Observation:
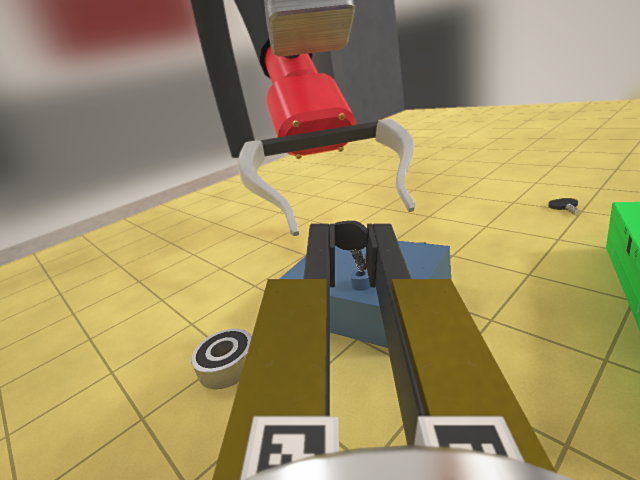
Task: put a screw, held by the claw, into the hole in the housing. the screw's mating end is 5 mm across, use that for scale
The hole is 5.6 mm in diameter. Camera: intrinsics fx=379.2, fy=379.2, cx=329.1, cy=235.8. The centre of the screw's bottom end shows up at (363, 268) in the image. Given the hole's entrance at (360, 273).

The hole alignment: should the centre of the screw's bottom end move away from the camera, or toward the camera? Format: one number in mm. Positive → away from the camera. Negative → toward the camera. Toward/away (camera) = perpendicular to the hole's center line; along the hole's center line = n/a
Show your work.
Bottom at (363, 268), hole at (360, 273)
Gap along the axis ≈ 10.0 mm
Pushed straight in, it lands at (366, 285)
Its miss has a component of 12.9 px toward the camera
Scale that way ≈ 1.06 px/mm
Offset = 12.9 / 1.06 = 12.2 mm
Answer: 12.2

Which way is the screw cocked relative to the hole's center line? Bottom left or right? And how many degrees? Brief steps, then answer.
Bottom at (363, 268)
20 mm back along its center line: (348, 233)
If it were straight, that would be at (357, 231)
The difference has a component of 8.8 px left
At about 2.18 px/mm, that's 8.8 / 2.18 = 4.0 mm
Its upper end leans asin(4.0 / 20) = 12° that way, so its bottom points right
Answer: 12° right

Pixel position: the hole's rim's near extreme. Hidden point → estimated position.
(360, 276)

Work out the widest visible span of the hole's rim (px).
11

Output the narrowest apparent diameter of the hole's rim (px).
6

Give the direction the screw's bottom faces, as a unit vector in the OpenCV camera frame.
[0.37, 0.84, 0.40]

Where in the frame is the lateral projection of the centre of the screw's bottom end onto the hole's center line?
(357, 257)
